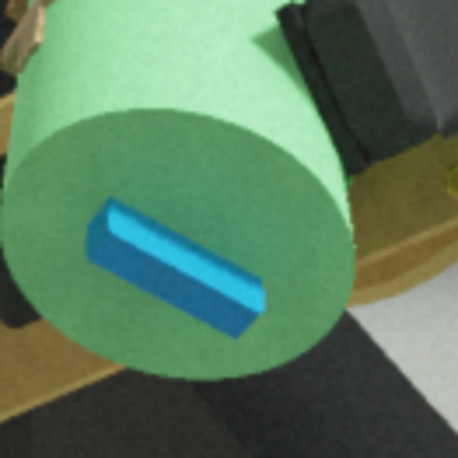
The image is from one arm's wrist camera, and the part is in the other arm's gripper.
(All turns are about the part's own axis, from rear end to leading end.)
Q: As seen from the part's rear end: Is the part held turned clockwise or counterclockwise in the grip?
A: clockwise
